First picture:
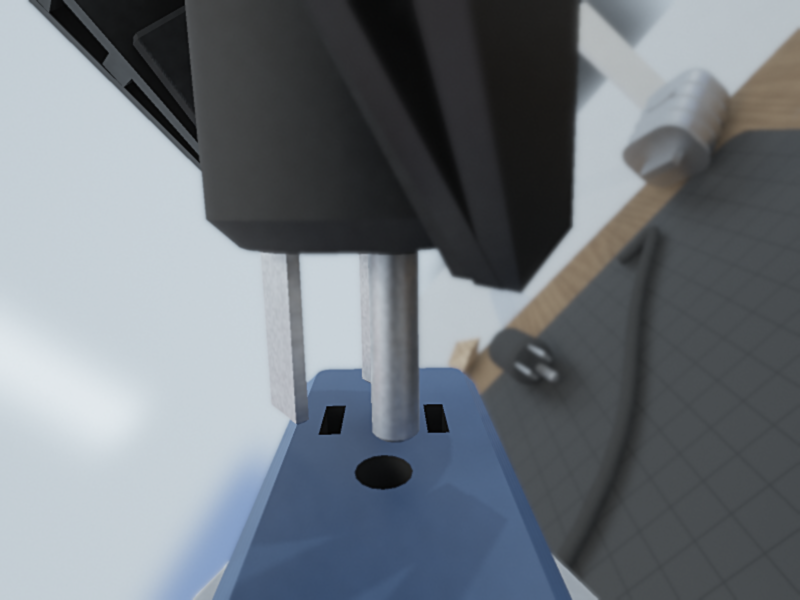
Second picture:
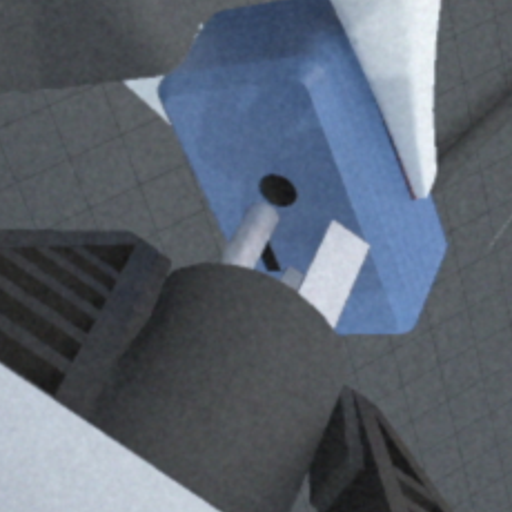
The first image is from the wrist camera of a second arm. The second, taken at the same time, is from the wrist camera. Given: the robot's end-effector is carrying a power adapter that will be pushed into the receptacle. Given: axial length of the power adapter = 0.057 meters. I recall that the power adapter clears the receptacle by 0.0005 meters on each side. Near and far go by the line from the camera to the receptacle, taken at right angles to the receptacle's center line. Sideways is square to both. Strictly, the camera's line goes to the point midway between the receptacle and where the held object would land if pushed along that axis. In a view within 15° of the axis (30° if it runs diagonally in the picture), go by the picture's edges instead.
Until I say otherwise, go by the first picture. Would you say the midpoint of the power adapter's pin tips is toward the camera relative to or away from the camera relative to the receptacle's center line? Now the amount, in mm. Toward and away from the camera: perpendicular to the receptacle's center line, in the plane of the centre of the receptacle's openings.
0.1 mm toward
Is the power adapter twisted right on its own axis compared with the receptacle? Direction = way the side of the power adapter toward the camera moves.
yes
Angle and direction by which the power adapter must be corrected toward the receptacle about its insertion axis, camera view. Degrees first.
37.6° clockwise
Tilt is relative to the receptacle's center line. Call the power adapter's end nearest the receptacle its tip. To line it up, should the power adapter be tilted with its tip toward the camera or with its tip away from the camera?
Tilt it 2.3° with its tip away from the camera.
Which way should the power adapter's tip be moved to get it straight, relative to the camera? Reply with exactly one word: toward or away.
away
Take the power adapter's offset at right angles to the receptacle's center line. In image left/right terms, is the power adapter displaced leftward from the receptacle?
Yes
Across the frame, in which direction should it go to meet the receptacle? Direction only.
right
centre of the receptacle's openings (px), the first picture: (384, 440)
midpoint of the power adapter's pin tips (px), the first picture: (362, 414)
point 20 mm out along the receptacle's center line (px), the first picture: (381, 265)
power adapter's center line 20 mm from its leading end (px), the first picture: (357, 231)
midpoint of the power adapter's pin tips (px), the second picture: (297, 236)
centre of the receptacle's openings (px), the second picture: (291, 223)
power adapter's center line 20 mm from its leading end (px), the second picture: (247, 335)
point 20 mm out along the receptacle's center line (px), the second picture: (239, 315)
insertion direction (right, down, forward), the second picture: [0.35, -0.67, 0.66]
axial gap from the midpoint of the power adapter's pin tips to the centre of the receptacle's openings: 3.4 mm
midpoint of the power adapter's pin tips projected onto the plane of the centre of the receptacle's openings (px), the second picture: (305, 221)
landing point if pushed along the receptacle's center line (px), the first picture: (363, 441)
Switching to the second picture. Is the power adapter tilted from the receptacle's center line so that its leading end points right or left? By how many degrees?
1.8 deg left
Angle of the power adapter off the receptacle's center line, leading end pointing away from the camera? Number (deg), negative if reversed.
-1.4
